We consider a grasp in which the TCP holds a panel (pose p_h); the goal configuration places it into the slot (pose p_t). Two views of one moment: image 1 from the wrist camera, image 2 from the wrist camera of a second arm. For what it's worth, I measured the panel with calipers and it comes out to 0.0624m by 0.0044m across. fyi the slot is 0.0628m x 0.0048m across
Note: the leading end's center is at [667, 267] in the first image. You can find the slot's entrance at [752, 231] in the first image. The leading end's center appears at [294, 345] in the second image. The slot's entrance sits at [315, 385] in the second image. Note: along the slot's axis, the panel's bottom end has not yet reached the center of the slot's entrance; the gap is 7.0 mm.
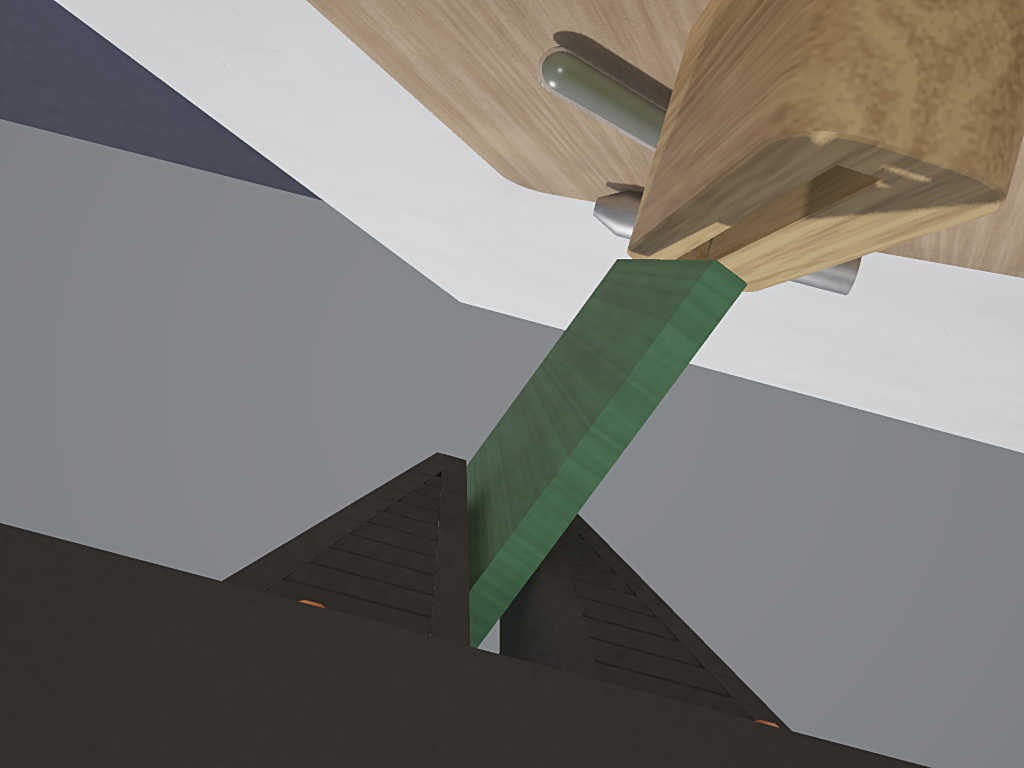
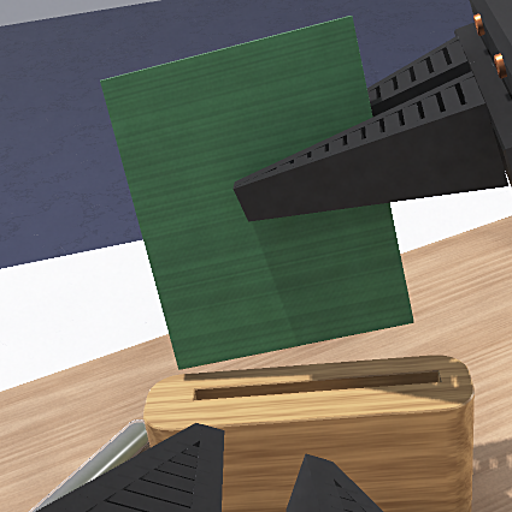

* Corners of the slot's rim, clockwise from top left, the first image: [675, 260], [838, 166], [883, 180], [702, 269]
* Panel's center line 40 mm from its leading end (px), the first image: [495, 502]
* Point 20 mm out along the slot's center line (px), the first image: [711, 376]
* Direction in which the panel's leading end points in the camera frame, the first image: [0.59, -0.81, -0.08]
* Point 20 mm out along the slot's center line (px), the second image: [308, 318]
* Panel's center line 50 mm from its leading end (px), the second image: [249, 152]
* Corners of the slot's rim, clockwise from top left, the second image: [194, 389], [437, 370], [440, 381], [193, 399]
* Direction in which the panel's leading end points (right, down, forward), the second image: [0.23, 0.94, 0.24]
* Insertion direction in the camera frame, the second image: [0.10, 0.82, 0.56]
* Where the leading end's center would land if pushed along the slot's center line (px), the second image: [297, 367]
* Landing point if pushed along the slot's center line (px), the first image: [681, 218]
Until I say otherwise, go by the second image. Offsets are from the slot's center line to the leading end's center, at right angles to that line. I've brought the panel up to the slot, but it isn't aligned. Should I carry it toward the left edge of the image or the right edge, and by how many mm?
The right edge, 4.2 mm
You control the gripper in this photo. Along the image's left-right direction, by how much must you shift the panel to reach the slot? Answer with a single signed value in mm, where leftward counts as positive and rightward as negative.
-4.2 mm
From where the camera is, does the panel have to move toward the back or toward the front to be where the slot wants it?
front
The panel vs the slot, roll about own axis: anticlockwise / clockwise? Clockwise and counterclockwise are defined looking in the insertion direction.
Clockwise
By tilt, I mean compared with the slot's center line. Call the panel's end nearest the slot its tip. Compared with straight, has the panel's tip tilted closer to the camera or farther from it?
Closer to the camera.
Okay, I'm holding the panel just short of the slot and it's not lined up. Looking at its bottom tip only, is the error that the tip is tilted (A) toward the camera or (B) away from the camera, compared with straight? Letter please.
A
